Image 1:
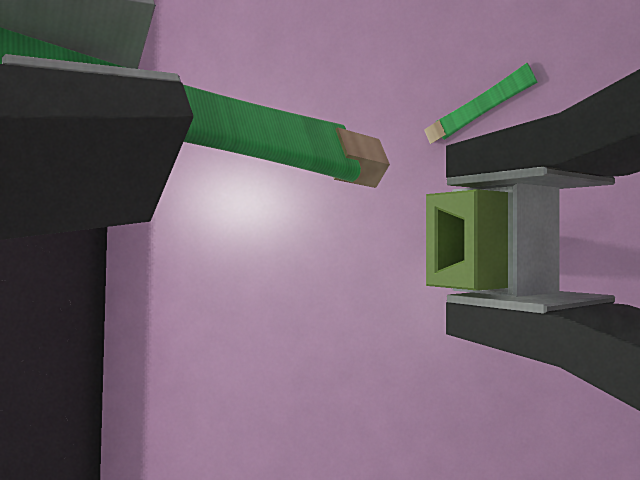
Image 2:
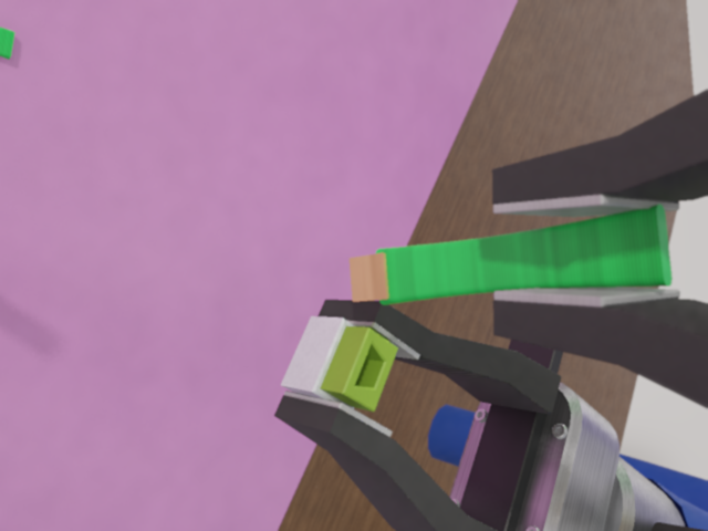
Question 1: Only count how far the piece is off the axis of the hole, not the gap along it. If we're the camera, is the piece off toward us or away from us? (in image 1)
away from us
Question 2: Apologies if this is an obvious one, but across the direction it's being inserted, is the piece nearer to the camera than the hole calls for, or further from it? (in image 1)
further
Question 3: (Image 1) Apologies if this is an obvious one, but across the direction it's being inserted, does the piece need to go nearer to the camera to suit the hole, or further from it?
nearer
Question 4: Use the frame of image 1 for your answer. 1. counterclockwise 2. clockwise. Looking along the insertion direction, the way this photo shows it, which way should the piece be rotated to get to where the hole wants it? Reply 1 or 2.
2
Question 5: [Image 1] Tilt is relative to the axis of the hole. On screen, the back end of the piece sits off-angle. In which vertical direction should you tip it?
Down
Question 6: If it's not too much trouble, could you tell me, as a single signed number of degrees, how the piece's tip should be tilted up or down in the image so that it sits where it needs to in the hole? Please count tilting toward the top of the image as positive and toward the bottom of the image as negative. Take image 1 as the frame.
+5°
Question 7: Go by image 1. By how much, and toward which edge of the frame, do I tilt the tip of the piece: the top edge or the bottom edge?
5° toward the top edge
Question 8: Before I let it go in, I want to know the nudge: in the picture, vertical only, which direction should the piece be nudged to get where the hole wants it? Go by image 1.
Down
